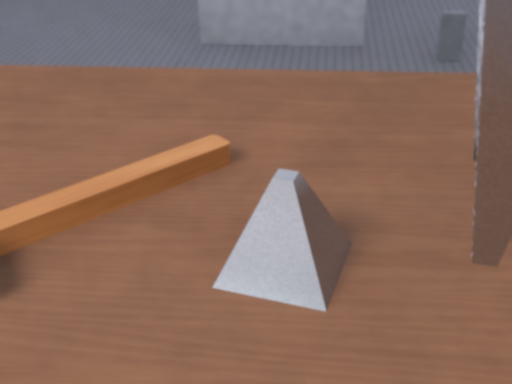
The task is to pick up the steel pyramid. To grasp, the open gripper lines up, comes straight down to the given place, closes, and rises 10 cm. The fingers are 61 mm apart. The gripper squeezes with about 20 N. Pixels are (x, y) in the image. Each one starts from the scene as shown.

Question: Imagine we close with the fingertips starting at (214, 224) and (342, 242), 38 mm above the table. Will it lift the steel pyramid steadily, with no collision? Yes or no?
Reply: No

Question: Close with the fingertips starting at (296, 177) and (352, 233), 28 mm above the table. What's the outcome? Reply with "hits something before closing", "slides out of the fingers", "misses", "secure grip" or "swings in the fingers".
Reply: slides out of the fingers

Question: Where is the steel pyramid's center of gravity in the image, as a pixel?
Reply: (285, 239)
